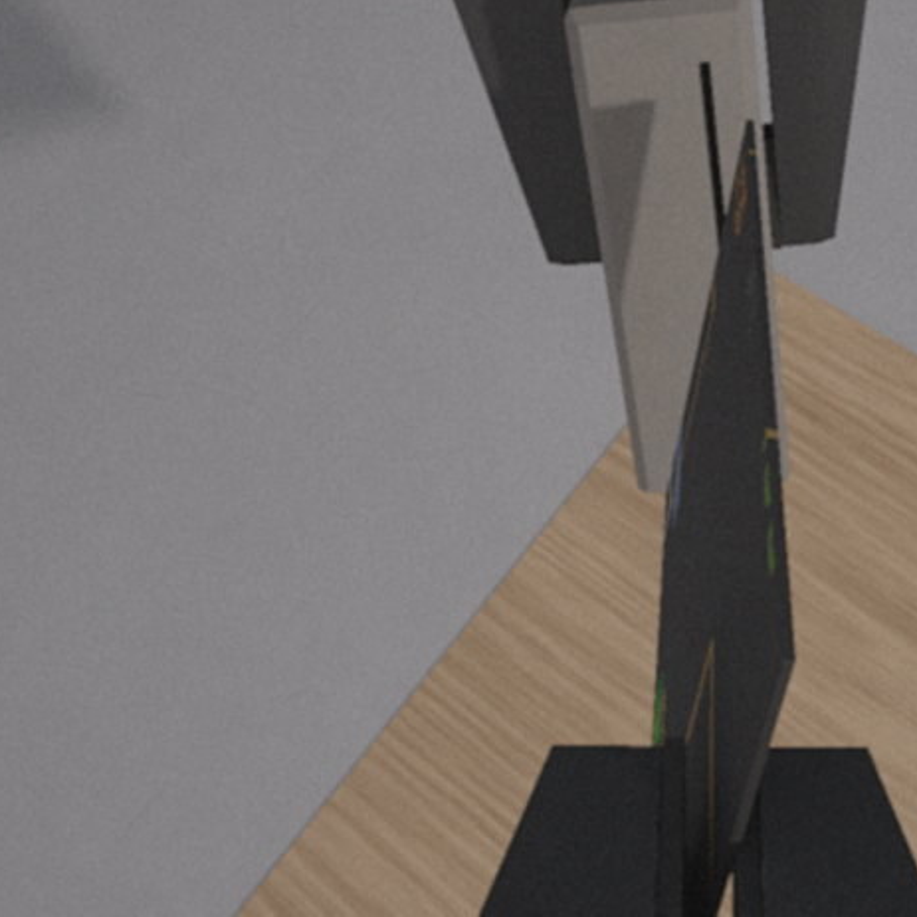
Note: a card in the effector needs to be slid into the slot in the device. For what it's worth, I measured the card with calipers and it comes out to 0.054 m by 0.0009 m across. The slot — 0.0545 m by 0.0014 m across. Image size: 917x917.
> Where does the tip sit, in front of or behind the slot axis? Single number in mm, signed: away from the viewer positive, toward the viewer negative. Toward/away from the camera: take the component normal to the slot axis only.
2
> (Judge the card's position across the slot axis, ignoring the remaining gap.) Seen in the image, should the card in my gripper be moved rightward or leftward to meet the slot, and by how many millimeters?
Rightward, 2 mm
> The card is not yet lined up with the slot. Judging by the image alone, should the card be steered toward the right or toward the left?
Toward the right
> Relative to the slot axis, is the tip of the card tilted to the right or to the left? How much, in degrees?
0.0 degrees
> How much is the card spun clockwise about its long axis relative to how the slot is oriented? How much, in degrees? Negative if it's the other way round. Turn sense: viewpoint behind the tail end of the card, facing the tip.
16.4
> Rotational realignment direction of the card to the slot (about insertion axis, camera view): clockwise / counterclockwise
counterclockwise
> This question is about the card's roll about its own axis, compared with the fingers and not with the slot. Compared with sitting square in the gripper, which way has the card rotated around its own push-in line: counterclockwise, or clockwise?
It has rotated clockwise, by 10.6 degrees.
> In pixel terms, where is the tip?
[706, 322]
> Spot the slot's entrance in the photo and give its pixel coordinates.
[724, 263]
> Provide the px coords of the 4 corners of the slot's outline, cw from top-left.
[698, 69], [710, 68], [747, 429], [736, 430]
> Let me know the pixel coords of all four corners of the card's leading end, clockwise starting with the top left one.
[744, 129], [751, 131], [673, 487], [667, 486]
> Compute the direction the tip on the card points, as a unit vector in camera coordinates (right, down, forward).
[0.01, -0.50, 0.87]
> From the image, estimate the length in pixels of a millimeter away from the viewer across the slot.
6.8
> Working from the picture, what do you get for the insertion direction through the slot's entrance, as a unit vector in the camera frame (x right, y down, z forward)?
[0.01, -0.50, 0.87]
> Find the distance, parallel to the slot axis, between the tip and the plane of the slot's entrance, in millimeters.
12 mm
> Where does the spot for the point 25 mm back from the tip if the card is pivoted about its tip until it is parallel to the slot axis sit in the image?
[704, 436]
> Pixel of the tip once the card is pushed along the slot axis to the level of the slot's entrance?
[706, 280]
